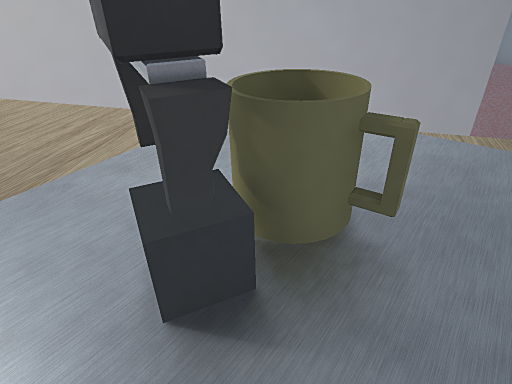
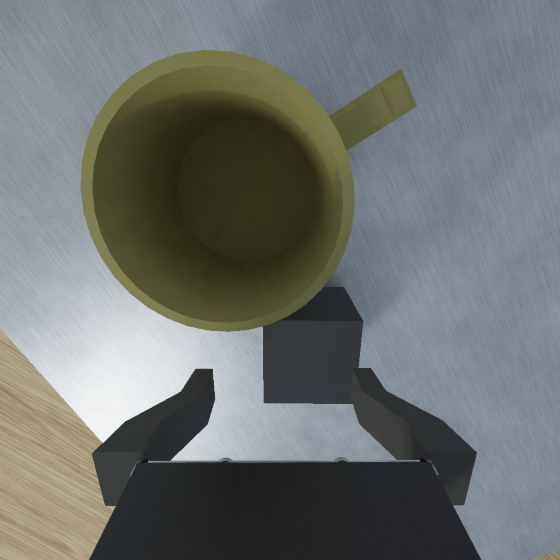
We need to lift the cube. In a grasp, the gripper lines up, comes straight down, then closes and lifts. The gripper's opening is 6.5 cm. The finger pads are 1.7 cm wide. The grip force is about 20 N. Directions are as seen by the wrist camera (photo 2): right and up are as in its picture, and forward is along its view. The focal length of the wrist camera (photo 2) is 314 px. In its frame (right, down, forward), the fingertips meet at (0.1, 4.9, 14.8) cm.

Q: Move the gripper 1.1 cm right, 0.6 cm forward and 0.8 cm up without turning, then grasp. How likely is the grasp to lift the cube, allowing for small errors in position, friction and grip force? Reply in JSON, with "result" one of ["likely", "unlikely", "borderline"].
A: {"result": "unlikely"}

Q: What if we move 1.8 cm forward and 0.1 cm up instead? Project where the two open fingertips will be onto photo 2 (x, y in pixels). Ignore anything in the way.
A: (220, 371) and (343, 371)

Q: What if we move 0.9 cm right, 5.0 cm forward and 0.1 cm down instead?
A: (245, 359) and (348, 359)

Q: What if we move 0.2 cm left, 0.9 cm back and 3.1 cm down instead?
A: (206, 461) and (353, 461)

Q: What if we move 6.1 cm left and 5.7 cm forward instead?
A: (138, 355) and (238, 354)

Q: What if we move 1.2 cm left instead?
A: (189, 384) and (327, 383)

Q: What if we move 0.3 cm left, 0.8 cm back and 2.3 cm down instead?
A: (204, 442) and (350, 442)

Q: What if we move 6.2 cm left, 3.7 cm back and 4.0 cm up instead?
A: (18, 305) and (201, 304)
